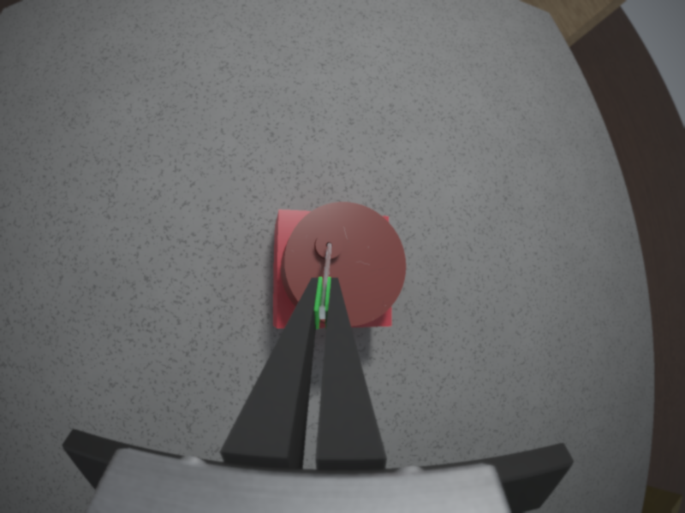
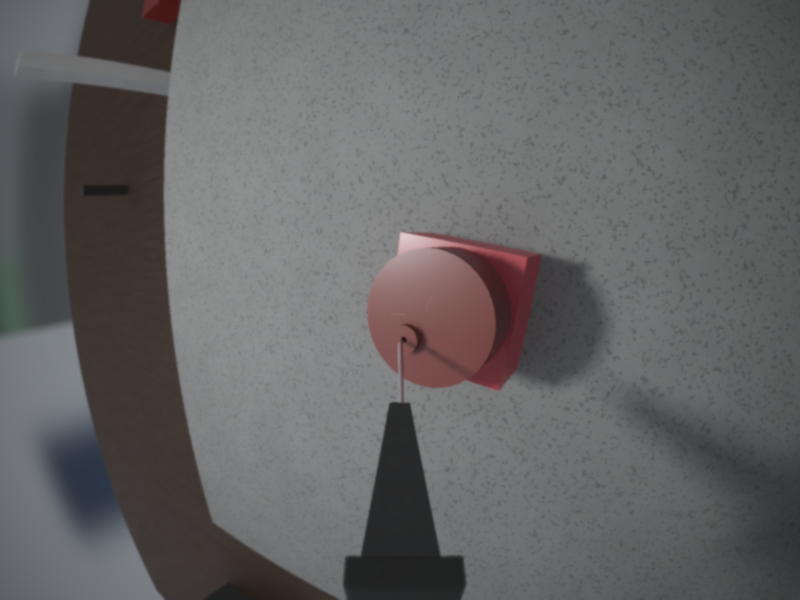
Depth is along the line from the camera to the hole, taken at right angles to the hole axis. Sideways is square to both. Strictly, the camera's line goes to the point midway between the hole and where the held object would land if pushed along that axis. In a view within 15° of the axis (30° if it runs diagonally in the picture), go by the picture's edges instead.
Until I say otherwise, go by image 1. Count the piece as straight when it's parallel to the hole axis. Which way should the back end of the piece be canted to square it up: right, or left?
It should be canted right.
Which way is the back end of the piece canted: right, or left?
It's canted left.
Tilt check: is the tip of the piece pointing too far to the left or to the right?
right
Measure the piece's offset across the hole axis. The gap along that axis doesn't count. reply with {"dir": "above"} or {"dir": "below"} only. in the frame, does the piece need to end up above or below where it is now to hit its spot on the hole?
{"dir": "below"}
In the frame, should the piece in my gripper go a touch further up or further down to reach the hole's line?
down
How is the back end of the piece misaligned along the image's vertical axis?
Tilted down
